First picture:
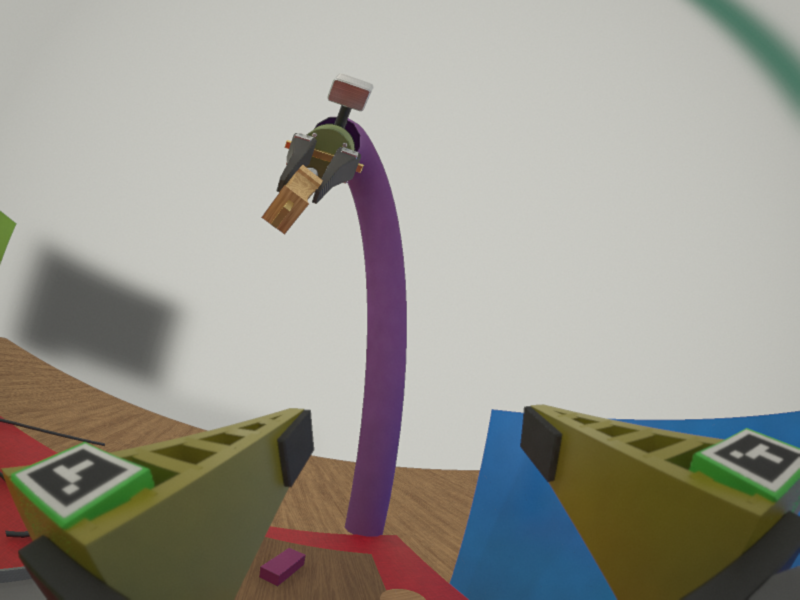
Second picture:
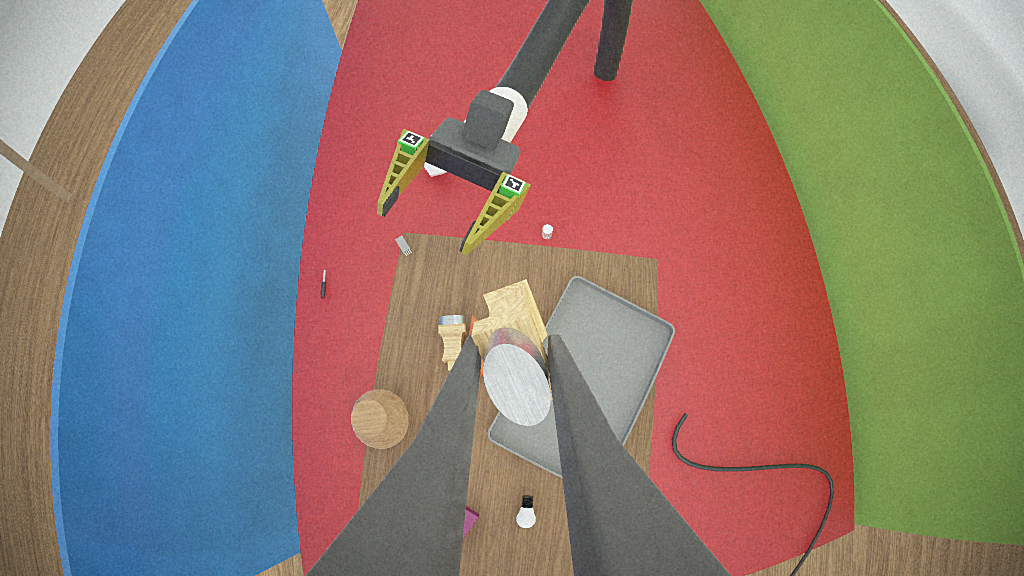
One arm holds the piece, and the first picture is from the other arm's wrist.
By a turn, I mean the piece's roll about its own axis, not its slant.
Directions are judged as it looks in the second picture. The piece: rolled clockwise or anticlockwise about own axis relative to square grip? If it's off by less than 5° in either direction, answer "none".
anticlockwise

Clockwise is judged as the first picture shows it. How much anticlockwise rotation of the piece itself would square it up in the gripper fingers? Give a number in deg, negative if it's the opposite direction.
21

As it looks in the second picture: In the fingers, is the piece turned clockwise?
no

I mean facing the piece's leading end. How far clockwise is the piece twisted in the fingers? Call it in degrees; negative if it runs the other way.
21
